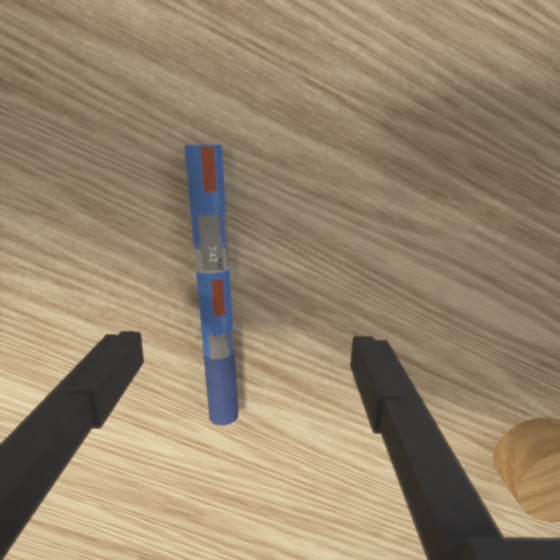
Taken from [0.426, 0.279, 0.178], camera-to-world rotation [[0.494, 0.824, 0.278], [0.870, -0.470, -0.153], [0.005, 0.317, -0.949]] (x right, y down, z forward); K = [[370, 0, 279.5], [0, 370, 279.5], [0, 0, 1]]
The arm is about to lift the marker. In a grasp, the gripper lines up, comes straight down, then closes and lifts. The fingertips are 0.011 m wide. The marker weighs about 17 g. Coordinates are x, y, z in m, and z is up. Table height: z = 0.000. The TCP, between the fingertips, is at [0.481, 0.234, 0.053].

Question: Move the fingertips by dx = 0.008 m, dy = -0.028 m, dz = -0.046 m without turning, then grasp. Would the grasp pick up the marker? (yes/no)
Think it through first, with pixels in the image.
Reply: Open fingertips: [139, 338] and [293, 341]
Their height above the table: 0.006 m
Way in: clear.
The fingers overlap it by 0.010 m from their tips.
Width at the pads: 0.015 m
Once gripped, the pads press on it head-on.
Weight: about 17 g
Center of mass: [214, 297], 0.026 m horizontally from the middle of where it's gripped
The pads can hold that.
Answer: yes

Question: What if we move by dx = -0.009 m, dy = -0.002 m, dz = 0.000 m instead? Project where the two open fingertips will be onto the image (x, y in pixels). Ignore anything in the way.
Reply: [123, 331] and [334, 335]

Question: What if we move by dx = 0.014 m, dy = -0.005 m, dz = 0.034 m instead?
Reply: [117, 443] and [376, 448]

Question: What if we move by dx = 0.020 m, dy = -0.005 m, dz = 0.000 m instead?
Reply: [163, 391] and [362, 395]

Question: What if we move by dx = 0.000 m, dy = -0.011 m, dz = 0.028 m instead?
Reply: [83, 406] and [336, 411]

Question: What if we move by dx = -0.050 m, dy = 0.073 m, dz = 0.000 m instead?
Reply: [237, 120] and [489, 127]

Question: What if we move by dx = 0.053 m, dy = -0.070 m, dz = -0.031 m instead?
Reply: [115, 454] and [265, 457]

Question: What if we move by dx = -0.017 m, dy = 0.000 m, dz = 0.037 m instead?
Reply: [59, 367] and [349, 373]
